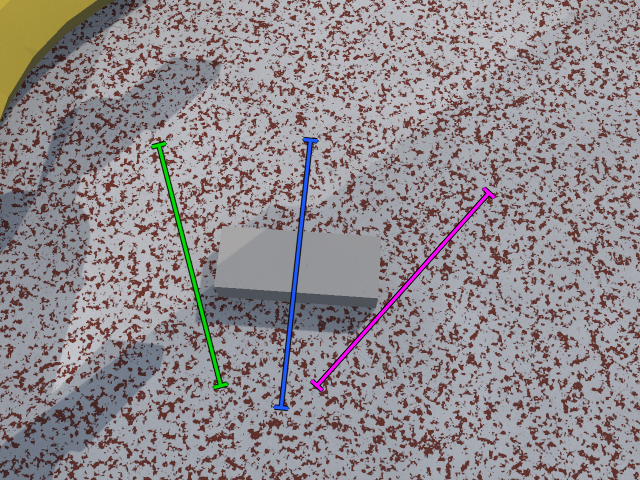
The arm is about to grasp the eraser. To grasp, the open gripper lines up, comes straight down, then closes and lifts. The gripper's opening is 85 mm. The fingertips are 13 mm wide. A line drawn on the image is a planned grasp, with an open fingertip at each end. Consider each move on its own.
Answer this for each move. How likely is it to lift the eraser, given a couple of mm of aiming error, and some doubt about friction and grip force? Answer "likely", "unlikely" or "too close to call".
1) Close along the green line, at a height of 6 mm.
unlikely
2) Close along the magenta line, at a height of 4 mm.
unlikely
